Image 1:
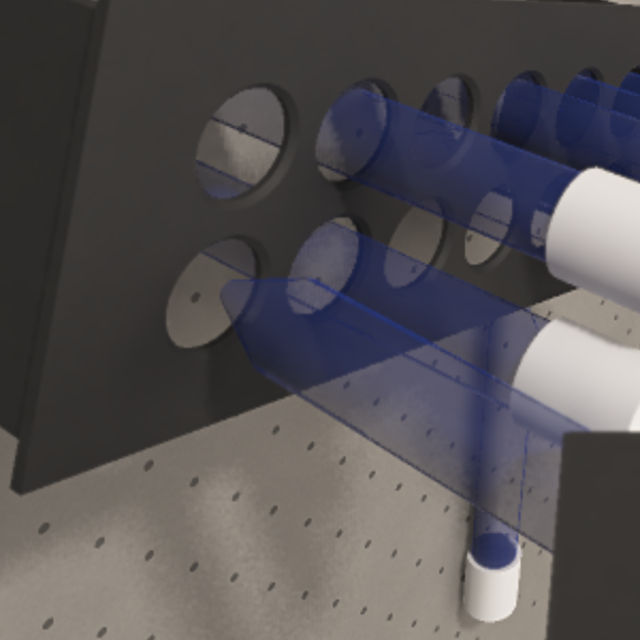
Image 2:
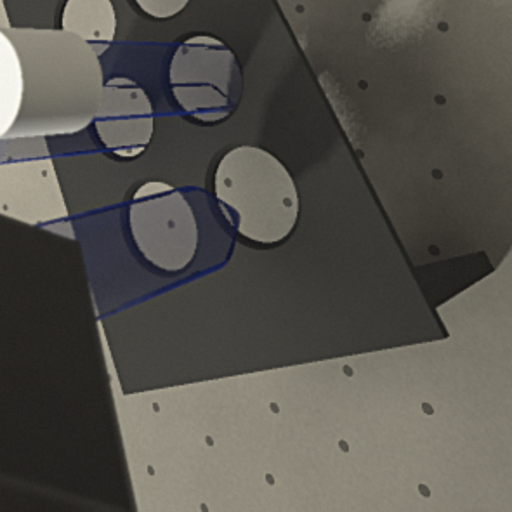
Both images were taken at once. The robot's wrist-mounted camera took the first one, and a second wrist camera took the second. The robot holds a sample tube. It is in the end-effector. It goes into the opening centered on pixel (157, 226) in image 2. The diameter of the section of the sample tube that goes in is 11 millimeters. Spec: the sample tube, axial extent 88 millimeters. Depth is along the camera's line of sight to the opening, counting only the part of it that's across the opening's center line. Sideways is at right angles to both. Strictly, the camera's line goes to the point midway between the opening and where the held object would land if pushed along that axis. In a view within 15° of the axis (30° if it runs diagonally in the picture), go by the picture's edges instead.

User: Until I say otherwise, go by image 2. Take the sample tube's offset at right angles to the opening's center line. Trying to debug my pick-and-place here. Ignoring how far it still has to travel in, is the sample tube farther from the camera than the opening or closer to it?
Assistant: Closer
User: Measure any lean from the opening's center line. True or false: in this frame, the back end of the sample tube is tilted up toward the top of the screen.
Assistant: False
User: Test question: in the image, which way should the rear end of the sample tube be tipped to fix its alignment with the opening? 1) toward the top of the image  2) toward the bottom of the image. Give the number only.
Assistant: 1
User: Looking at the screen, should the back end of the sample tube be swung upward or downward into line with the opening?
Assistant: upward
